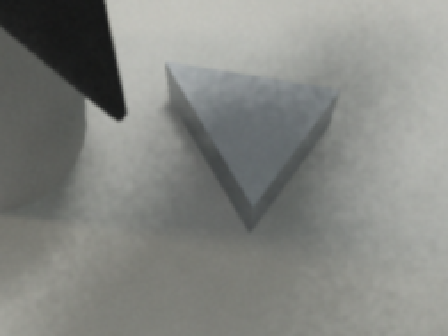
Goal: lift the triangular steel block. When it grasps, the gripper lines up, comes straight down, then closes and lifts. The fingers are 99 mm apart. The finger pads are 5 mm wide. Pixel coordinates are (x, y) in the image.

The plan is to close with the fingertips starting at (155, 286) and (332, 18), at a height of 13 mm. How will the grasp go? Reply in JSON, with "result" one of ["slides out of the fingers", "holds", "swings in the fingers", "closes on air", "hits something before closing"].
{"result": "holds"}
